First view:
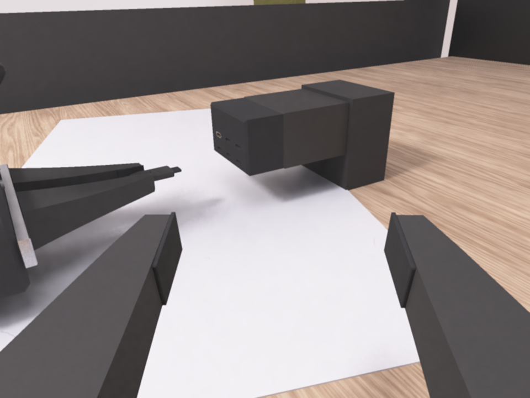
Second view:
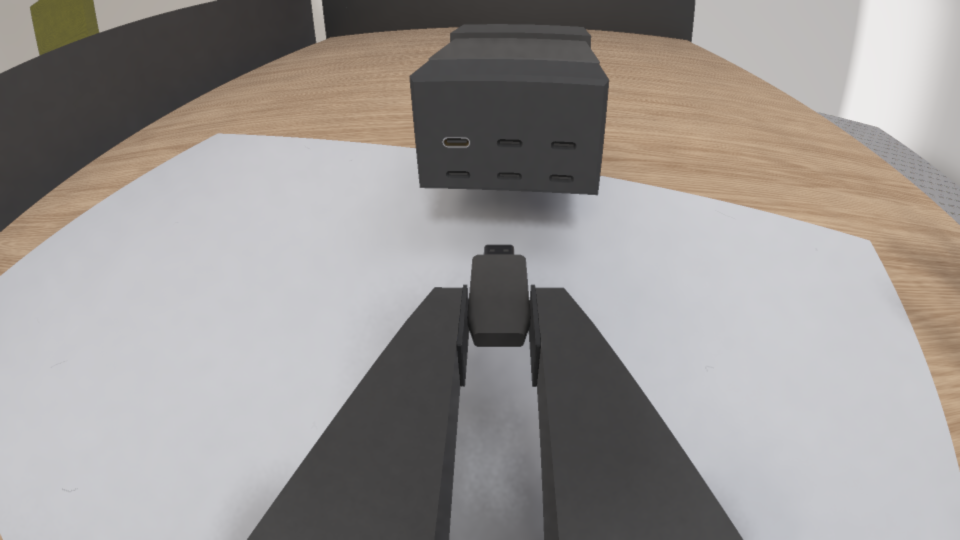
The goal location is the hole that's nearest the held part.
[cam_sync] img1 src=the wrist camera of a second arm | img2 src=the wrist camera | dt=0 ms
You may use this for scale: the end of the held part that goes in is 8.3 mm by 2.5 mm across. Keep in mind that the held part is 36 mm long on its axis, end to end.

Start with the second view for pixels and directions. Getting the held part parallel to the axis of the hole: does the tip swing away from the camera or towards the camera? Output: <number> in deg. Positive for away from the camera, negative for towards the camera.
-2
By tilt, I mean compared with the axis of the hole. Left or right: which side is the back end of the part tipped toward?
Right
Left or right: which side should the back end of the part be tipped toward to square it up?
Left
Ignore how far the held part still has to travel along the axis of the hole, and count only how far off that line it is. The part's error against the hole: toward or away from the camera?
Away
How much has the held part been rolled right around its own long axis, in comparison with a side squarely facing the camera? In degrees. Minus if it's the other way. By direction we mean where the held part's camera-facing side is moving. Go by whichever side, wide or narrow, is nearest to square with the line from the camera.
0
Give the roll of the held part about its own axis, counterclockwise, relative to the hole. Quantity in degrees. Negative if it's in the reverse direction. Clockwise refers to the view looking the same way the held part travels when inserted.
0
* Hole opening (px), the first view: x=228, y=155
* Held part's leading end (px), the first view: x=179, y=168
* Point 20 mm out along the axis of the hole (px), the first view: x=205, y=160
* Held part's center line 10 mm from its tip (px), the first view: x=167, y=171
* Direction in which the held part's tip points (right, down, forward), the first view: [0.83, -0.25, 0.51]
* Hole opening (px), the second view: x=509, y=176
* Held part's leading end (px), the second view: x=499, y=247
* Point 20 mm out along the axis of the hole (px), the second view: x=505, y=203
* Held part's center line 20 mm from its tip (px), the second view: x=499, y=293
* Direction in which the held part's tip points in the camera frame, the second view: [0.03, -0.58, 0.81]
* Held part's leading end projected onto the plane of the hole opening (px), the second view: x=509, y=182
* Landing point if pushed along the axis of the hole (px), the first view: x=229, y=158
